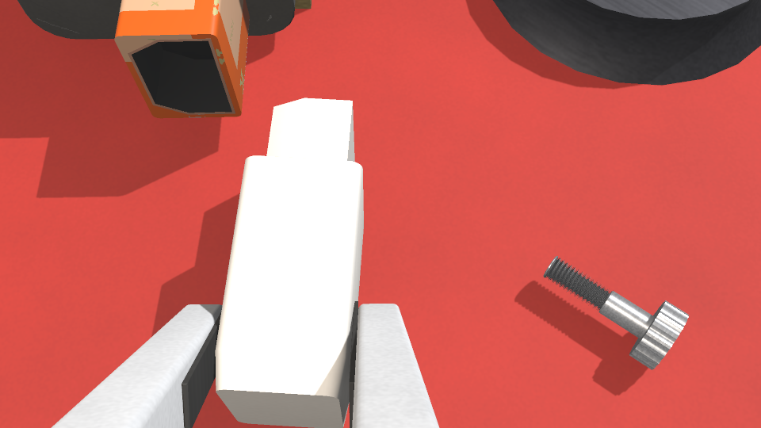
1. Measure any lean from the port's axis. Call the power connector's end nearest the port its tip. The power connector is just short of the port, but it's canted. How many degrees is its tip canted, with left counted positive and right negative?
-3.8°
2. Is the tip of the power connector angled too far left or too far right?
Too far right
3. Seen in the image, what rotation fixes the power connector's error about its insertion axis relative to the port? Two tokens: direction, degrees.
anticlockwise 1.9
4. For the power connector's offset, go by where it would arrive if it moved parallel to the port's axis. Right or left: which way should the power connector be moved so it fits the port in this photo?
left
